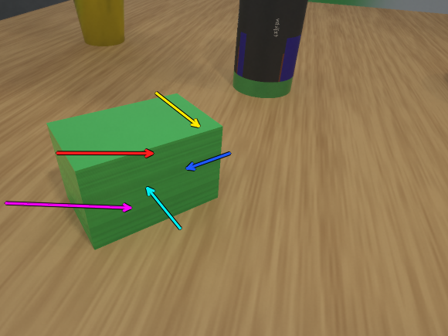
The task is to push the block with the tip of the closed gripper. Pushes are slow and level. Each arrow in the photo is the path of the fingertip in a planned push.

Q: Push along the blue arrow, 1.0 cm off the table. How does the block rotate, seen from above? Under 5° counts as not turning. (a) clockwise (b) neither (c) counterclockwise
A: b

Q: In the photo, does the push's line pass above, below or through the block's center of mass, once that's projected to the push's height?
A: Through it

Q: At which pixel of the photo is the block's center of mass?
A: (139, 163)

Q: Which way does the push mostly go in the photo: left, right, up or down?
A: left
